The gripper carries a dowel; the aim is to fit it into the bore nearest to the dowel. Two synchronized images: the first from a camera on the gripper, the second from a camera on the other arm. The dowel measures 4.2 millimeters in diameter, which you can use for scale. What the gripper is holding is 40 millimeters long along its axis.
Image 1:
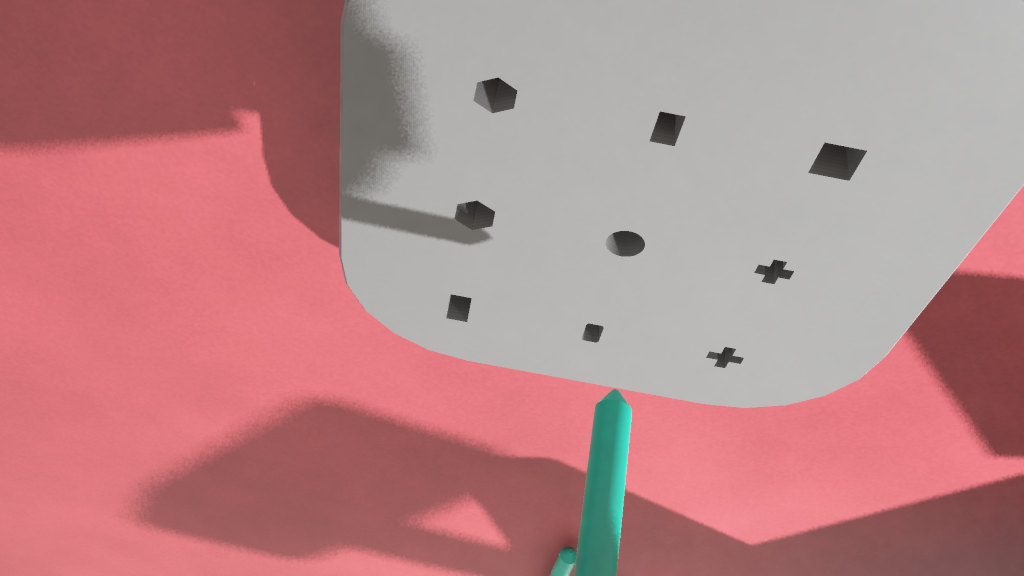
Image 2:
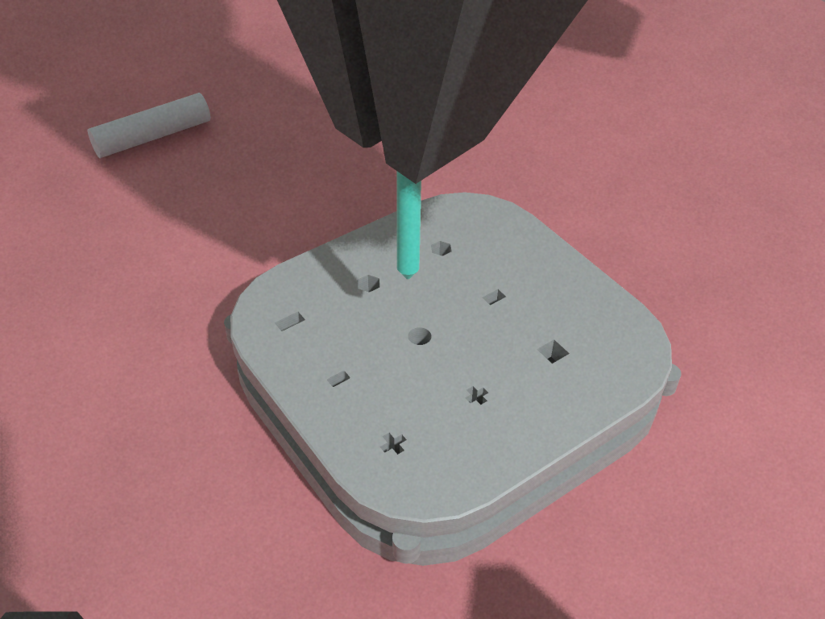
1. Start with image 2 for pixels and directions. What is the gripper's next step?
Swing the dowel's back end 3° toward the camera, pivoting on its leading end. Shift the dowel 2.4 mm right and 2.7 mm away from the camera. Then guide it straight in.

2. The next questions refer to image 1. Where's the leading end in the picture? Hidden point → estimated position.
[615, 391]

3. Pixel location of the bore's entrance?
[625, 243]

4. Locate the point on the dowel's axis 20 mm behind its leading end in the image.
[597, 554]

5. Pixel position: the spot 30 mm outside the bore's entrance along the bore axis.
[610, 461]

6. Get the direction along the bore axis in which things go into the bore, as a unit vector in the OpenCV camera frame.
[0.12, -0.78, 0.61]

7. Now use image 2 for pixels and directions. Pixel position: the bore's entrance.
[419, 336]

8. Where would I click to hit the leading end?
[407, 277]

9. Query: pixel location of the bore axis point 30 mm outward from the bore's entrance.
[421, 223]

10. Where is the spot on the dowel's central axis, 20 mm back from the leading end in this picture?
[408, 189]

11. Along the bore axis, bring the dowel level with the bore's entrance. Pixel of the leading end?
[407, 345]

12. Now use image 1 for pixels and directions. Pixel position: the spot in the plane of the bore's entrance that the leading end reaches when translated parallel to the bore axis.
[624, 262]
